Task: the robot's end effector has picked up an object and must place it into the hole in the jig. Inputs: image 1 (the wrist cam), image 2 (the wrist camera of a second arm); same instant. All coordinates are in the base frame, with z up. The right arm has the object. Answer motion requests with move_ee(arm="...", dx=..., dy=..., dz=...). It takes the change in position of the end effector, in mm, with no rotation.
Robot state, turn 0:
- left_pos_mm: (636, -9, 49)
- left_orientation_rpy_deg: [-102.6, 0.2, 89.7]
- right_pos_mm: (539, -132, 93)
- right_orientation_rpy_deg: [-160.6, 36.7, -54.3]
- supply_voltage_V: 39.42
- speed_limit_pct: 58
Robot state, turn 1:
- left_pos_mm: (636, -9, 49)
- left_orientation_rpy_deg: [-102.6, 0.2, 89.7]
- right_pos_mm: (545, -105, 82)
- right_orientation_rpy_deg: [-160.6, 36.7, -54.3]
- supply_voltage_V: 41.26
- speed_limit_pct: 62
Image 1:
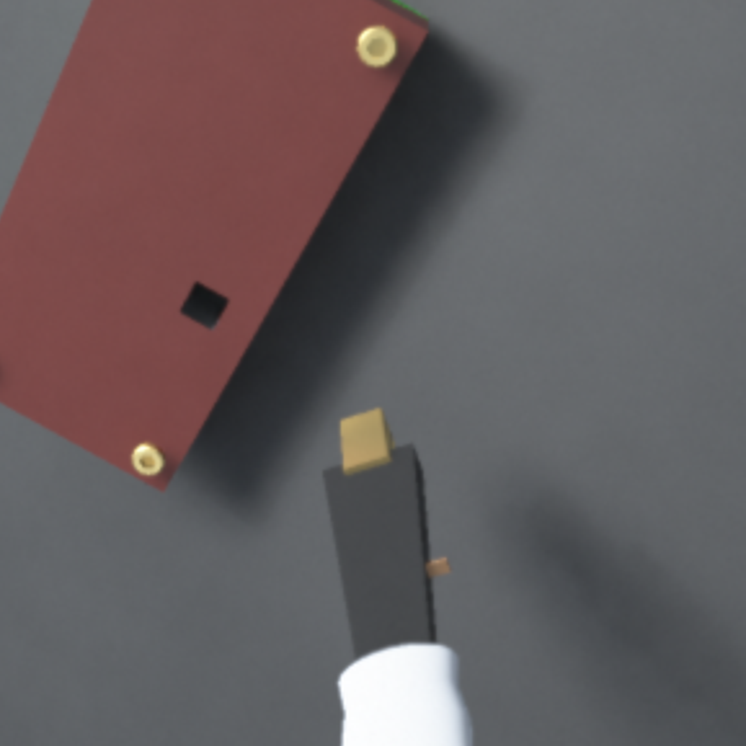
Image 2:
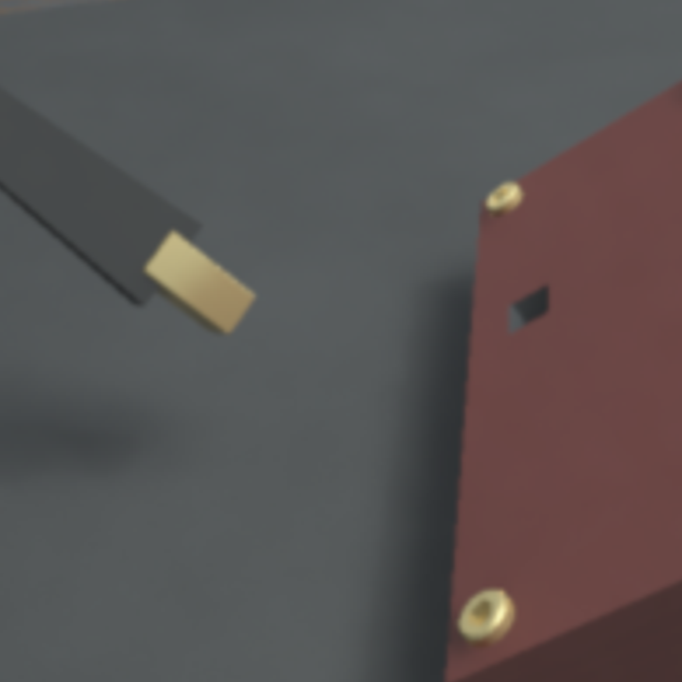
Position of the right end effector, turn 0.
(539, -132, 93)
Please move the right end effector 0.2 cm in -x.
move_ee(arm="right", dx=-2, dy=0, dz=0)
